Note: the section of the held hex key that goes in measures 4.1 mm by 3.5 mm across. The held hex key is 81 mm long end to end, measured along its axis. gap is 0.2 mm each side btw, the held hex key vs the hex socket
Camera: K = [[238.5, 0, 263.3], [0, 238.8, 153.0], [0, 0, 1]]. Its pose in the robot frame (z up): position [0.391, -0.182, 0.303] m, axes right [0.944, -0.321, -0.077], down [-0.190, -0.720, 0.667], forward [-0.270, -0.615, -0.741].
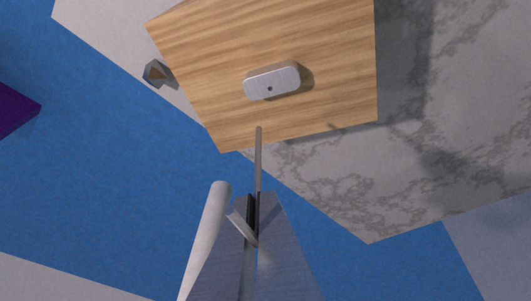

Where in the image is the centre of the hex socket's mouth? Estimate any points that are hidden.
(270, 88)

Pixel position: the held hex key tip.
(258, 127)

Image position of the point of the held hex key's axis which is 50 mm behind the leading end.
(257, 188)

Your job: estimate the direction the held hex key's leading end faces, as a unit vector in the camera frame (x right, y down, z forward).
[0.00, -0.71, 0.70]

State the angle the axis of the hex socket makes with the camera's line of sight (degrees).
27.0 deg

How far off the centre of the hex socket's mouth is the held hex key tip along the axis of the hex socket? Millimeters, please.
49 mm

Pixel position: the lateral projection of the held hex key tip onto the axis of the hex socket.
(266, 123)

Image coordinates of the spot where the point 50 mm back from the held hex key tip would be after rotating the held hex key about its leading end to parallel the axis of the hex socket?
(249, 184)

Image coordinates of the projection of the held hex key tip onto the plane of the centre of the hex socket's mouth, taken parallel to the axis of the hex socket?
(264, 92)

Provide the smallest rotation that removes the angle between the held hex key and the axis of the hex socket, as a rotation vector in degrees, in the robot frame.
[-5, -3, 0]

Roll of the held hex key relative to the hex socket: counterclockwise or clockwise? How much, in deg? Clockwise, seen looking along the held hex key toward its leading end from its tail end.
Hard to tell from this view: probably between 30.0 deg clockwise and 21.0 deg counterclockwise. I'd look again from closer, or from another side.

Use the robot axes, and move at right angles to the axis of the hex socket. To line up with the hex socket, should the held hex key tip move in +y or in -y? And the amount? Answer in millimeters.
+y, 2 mm

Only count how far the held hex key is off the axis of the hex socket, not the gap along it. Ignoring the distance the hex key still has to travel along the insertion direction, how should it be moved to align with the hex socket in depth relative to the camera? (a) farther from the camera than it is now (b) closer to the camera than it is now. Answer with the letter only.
b

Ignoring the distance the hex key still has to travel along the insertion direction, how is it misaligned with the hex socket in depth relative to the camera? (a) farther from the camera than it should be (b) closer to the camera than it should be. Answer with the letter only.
a

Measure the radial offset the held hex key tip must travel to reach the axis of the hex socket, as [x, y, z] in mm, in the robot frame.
[5.7, 1.8, 0.0]

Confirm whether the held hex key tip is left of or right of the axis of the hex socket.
Left

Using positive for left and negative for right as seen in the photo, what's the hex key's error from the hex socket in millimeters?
+4 mm

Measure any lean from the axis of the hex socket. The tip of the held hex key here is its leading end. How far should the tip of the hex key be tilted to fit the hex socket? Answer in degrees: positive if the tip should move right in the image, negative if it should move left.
+4.8°

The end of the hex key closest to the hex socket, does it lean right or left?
It leans left.

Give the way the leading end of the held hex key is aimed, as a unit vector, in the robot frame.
[-0.05, 0.08, -1.00]

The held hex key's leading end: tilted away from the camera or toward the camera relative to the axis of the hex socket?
Toward
